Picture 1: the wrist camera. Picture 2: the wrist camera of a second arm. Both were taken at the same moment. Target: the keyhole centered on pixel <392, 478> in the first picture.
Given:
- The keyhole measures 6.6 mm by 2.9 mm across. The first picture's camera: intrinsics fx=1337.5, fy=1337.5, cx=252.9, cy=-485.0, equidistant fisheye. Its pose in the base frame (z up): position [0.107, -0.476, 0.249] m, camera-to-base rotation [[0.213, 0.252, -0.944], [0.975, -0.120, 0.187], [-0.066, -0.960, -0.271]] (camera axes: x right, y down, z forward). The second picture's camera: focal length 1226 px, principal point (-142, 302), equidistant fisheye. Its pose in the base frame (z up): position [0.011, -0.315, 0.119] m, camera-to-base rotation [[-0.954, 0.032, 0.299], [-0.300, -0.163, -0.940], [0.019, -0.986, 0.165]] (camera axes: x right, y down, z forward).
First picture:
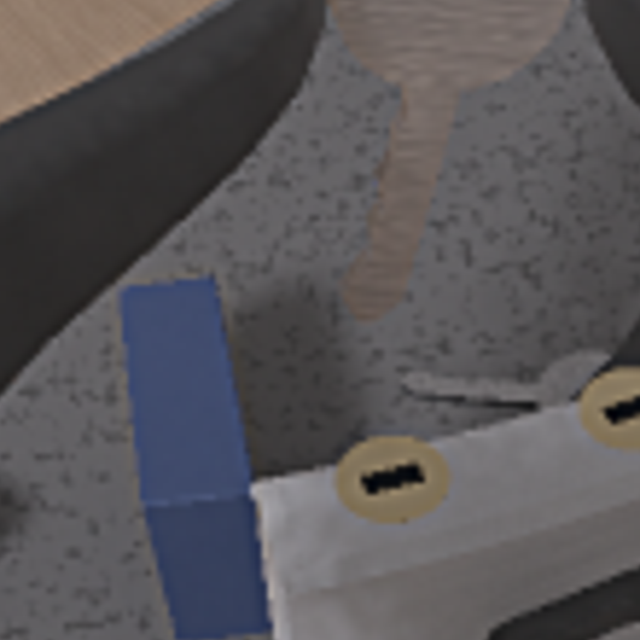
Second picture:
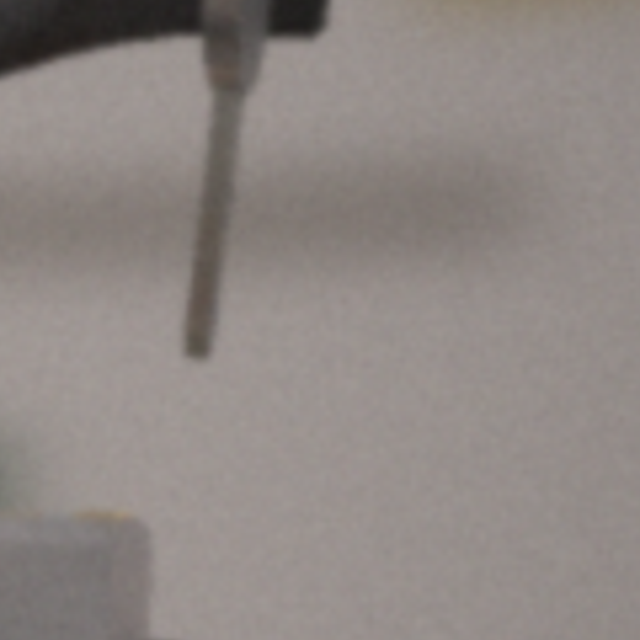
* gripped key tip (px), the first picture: (363, 314)
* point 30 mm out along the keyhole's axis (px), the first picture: (389, 307)
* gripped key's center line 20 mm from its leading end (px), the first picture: (406, 159)
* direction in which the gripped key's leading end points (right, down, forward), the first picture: [-0.18, 0.98, 0.04]
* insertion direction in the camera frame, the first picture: [0.07, 0.97, 0.25]
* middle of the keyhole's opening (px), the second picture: (97, 513)
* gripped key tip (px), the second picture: (196, 357)
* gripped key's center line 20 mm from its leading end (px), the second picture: (220, 177)
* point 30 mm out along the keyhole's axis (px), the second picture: (102, 246)
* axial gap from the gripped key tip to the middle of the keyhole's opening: 17.3 mm
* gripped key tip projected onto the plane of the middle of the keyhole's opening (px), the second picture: (193, 515)
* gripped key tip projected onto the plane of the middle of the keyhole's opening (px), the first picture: (367, 408)
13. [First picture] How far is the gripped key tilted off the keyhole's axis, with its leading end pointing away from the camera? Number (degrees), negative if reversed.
-13.0
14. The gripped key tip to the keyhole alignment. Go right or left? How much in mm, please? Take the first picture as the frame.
2.6 mm right
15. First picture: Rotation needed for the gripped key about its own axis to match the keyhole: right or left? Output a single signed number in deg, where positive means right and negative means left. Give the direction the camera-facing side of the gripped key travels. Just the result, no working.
6.9
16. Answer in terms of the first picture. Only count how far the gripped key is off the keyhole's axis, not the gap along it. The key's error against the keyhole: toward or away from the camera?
Away
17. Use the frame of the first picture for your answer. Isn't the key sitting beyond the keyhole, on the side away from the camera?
Yes
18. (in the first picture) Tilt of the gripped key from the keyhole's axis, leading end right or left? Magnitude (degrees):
13.8 degrees left
